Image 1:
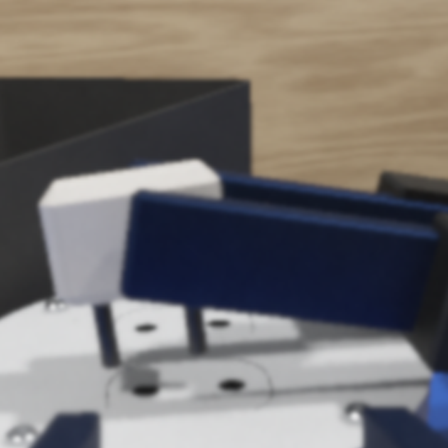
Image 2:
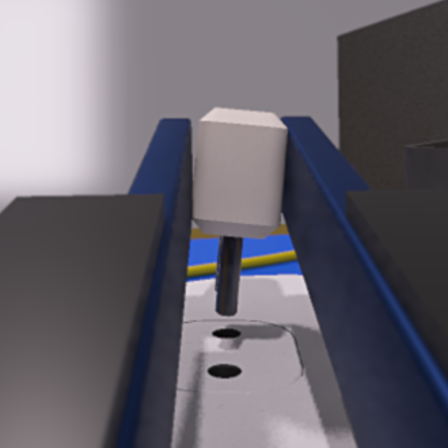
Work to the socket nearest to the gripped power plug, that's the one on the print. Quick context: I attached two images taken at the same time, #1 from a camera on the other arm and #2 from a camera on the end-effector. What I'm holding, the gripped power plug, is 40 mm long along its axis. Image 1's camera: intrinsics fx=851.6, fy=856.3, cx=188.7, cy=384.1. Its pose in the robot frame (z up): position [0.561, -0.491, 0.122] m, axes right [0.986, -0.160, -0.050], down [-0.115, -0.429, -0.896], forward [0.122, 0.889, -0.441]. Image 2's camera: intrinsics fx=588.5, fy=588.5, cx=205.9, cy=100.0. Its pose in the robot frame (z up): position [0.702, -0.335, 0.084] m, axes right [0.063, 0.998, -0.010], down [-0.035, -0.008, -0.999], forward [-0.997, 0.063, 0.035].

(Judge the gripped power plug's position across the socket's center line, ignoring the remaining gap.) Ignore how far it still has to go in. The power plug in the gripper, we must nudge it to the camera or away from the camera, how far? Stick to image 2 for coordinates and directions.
To the camera, 6.8 mm.
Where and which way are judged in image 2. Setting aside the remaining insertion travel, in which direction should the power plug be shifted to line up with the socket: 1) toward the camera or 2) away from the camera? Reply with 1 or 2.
1
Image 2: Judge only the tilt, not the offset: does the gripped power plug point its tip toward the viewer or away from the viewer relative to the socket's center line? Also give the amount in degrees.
Toward, 4°
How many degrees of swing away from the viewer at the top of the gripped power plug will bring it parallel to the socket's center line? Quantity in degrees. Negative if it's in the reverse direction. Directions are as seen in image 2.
-4
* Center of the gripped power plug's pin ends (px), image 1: (155, 360)
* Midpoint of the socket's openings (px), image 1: (188, 387)
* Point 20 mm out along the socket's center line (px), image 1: (183, 302)
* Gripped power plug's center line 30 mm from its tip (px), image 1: (134, 221)
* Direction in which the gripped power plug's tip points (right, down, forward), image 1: [0.13, 0.93, 0.35]
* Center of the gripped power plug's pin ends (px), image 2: (224, 302)
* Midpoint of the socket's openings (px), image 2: (225, 350)
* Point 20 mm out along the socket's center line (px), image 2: (224, 249)
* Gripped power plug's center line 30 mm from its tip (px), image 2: (237, 160)
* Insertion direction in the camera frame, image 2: [0.01, 1.00, -0.03]
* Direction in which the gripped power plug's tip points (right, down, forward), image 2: [-0.09, 0.99, -0.11]
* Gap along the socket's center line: 7.3 mm
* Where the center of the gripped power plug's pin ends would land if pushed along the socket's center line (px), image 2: (225, 338)
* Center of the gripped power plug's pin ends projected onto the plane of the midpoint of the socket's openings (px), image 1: (157, 390)
